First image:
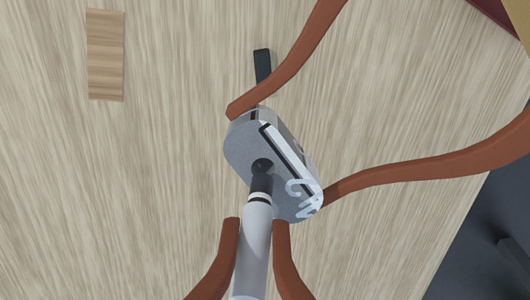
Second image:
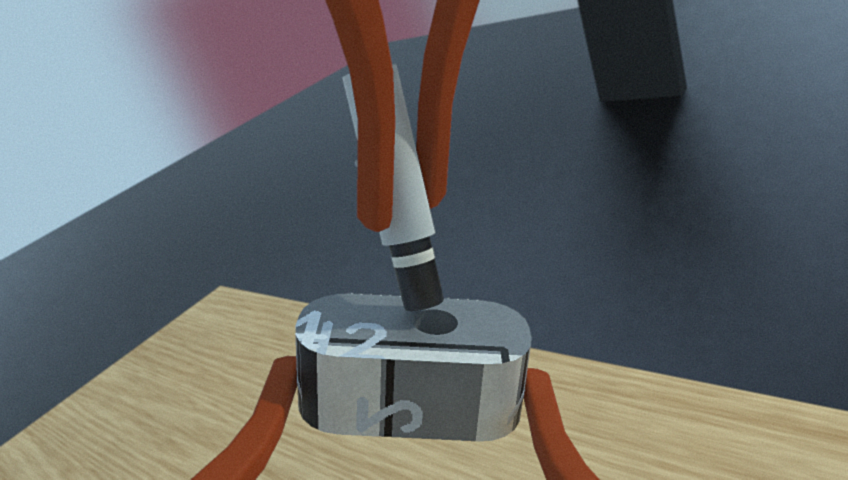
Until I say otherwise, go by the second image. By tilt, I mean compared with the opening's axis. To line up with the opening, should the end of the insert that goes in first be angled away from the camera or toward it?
away
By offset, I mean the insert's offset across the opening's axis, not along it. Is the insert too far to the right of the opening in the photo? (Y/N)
N
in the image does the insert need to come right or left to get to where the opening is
right
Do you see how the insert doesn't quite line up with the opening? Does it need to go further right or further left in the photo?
It needs to go further right.
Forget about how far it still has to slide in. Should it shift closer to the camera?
Yes
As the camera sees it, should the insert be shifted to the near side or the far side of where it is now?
the near side
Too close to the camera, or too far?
Too far.
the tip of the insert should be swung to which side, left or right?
left
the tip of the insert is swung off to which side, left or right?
right
